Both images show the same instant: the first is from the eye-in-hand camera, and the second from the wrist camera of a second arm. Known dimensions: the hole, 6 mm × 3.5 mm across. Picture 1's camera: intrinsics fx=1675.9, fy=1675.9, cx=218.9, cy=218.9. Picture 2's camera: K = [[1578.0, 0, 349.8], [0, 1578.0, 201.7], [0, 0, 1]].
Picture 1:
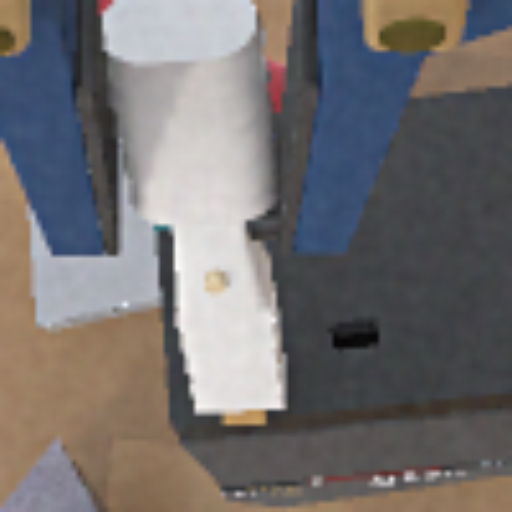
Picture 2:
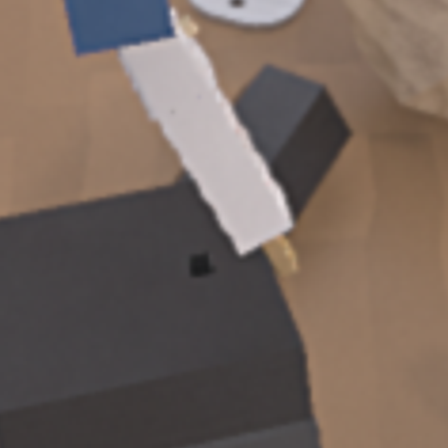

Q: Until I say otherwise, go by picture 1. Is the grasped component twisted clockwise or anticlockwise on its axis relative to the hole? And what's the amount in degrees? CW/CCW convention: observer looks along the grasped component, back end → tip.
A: Hard to tell from this view: probably between 17 degrees clockwise and 13 degrees anticlockwise. I'd look again from closer, or from another side.

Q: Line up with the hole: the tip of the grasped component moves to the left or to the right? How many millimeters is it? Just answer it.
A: 13.5 mm right

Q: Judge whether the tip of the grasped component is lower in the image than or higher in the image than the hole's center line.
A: Lower

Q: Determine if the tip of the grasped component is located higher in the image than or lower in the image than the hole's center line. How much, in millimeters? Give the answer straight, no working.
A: 11.1 mm lower

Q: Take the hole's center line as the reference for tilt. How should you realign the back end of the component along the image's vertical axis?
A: Tilt it down

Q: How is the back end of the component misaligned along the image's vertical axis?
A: Tilted up

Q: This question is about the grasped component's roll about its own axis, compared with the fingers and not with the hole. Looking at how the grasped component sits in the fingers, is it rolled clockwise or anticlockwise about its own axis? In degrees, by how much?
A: Can't tell exactly from this view: probably between 24 degrees clockwise and 5 degrees anticlockwise. I'd look again from closer, or from another side.
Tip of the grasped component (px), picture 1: (245,415)
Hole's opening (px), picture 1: (355,334)
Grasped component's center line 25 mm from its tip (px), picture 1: (225,302)
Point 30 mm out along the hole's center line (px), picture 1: (345,279)
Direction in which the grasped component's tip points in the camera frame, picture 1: [0.10, 0.59, 0.80]
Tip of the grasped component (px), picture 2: (286,265)
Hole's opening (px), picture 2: (200,265)
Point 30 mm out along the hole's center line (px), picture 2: (170,70)
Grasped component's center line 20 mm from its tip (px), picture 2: (215,147)
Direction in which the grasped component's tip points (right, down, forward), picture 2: [0.43, 0.76, 0.49]
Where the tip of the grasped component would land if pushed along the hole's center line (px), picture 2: (291,304)
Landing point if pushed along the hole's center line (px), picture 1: (250,422)
